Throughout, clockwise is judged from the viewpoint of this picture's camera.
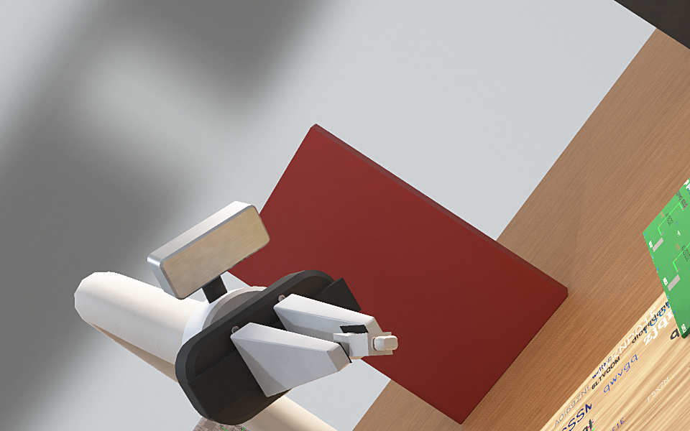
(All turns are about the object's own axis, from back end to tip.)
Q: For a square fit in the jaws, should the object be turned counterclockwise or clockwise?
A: counterclockwise
